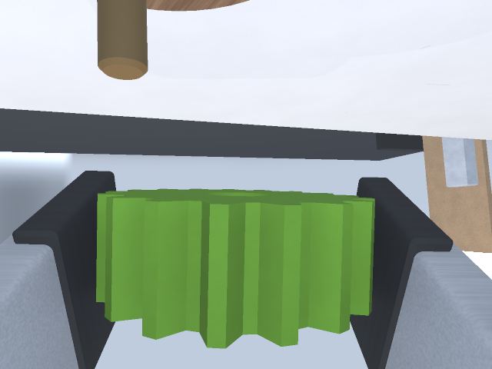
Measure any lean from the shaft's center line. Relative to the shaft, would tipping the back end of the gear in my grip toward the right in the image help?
Yes

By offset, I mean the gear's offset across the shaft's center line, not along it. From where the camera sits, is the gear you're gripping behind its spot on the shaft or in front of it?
In front

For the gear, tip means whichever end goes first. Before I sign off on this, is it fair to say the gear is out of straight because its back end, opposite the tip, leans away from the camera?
Yes

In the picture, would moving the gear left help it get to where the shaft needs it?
Yes
